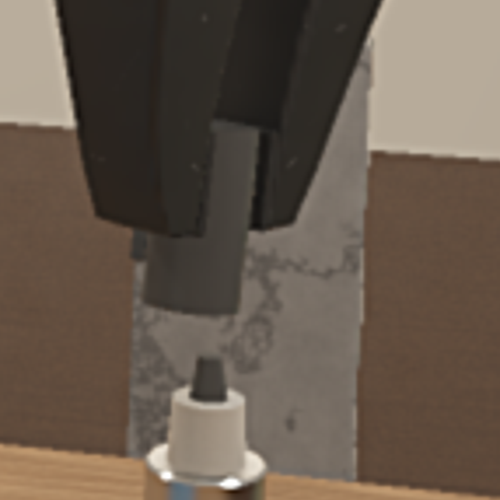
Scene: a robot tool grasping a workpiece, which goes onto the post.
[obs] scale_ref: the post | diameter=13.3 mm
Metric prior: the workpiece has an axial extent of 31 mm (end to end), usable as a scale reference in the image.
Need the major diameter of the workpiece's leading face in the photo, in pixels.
100 px
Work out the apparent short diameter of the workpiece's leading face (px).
17 px
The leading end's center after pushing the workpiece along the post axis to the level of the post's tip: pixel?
(188, 350)
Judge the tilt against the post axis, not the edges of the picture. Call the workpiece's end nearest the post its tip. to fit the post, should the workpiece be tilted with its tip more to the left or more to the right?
right
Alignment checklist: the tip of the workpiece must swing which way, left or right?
right
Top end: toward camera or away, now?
away
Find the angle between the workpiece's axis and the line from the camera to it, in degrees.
80.1°
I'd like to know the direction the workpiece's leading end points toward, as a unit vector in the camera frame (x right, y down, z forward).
[-0.11, 0.99, -0.02]
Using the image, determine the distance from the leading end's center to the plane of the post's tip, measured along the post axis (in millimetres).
7.6 mm
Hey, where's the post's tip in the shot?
(210, 355)
